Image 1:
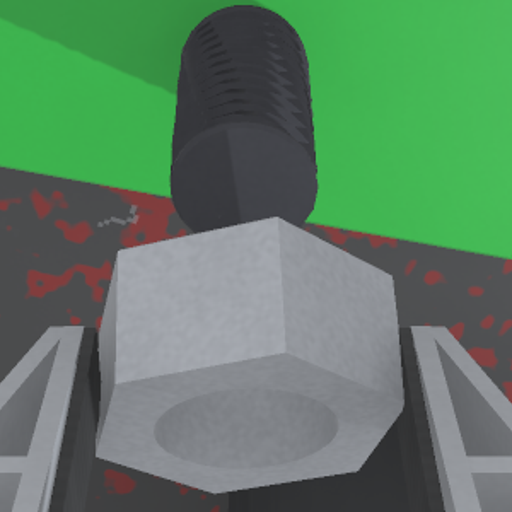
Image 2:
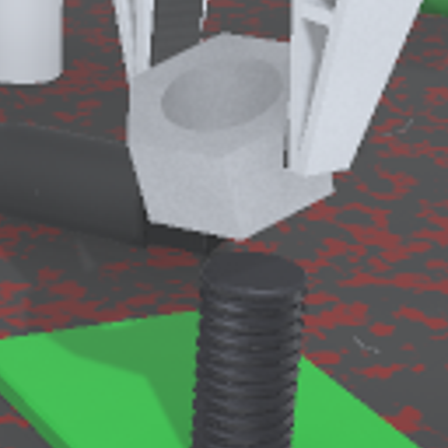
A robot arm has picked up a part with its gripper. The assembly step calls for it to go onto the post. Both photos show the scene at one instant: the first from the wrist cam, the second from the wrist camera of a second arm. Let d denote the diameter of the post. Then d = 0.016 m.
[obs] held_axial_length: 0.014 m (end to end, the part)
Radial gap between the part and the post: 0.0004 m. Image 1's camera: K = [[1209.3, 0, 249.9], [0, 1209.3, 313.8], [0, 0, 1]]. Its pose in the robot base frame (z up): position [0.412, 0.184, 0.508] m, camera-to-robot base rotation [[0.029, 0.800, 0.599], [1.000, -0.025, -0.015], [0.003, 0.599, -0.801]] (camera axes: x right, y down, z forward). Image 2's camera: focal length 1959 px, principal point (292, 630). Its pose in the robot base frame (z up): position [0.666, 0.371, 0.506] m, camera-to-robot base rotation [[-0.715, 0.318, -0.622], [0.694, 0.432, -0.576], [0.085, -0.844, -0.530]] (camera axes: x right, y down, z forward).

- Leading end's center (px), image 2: (241, 176)
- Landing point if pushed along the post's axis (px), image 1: (241, 220)
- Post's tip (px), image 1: (243, 190)
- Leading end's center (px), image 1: (241, 302)
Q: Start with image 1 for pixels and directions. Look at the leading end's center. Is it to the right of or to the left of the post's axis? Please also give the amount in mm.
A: 0.2 mm left
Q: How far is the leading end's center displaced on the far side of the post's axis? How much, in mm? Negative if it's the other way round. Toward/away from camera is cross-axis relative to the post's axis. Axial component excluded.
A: 3.8
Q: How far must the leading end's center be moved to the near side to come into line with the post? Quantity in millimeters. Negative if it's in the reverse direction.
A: 3.8
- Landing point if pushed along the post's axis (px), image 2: (234, 275)
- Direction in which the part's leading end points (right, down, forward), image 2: [0.18, 0.65, 0.74]
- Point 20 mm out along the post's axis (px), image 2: (265, 135)
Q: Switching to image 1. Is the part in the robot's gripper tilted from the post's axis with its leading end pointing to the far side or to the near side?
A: Near side
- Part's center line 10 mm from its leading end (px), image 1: (244, 395)
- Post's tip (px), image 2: (255, 270)
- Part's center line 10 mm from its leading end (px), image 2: (227, 115)
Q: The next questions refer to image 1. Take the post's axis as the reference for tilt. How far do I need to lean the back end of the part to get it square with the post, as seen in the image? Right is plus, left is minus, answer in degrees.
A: -2°
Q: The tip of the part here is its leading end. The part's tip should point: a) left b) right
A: b
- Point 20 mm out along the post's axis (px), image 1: (243, 304)
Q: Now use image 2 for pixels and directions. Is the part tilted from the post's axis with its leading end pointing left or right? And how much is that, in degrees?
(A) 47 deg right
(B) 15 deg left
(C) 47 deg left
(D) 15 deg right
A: D
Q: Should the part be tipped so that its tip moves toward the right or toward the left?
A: Its tip should move toward the left.
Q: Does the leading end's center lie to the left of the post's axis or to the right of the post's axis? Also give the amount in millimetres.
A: 2.9 mm left
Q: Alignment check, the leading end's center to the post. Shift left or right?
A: Right
